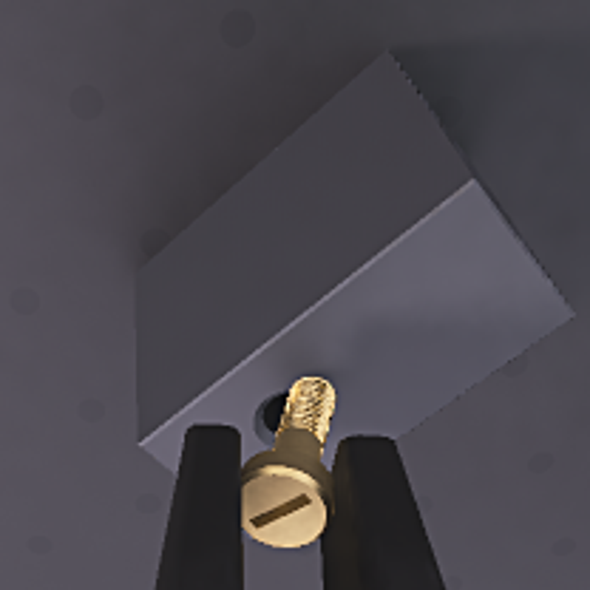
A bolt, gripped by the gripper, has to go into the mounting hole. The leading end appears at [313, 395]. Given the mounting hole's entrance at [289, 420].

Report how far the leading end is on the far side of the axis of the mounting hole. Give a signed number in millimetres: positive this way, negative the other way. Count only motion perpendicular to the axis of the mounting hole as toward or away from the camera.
-3

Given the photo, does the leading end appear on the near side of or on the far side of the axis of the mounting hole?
Near side

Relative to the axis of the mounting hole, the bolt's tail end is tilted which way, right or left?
Left

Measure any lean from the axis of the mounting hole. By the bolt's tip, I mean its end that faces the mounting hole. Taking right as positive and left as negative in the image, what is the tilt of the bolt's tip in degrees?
16.1°

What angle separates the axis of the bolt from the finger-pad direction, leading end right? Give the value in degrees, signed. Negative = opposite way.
13.1
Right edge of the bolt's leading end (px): [335, 392]
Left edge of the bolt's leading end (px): [291, 397]
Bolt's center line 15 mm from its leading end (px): [289, 478]
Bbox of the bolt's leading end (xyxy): [291, 375, 336, 414]
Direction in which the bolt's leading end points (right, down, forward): [0.25, -0.63, 0.73]
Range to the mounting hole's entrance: 11.4 cm

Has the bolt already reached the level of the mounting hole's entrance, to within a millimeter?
Yes
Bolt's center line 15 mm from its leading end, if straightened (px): [335, 480]
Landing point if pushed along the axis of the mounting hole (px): [312, 391]
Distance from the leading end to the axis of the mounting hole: 4 mm
